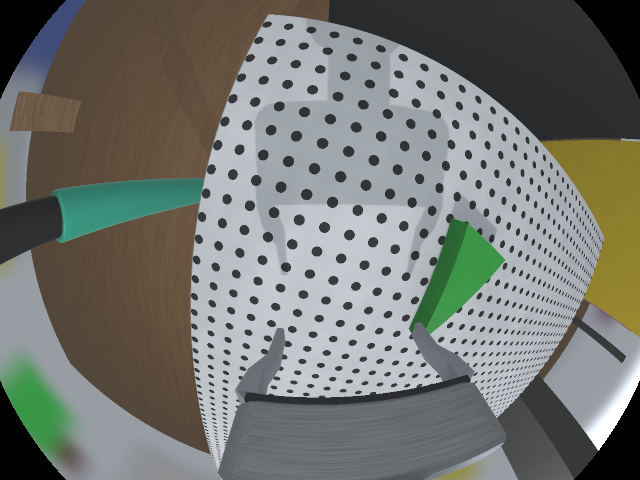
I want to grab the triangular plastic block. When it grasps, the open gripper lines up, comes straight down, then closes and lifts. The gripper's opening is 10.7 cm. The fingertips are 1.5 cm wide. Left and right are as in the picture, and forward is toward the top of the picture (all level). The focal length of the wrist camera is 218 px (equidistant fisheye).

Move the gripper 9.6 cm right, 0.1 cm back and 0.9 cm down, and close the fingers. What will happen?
The fingers miss it, and close on air.

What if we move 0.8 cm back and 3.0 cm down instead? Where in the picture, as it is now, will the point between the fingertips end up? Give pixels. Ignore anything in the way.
(347, 321)

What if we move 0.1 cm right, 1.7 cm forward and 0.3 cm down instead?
(353, 316)

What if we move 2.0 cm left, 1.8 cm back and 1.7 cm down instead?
(325, 339)

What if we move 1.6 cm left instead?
(331, 335)

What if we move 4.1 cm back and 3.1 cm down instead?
(344, 345)

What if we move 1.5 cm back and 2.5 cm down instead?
(347, 330)
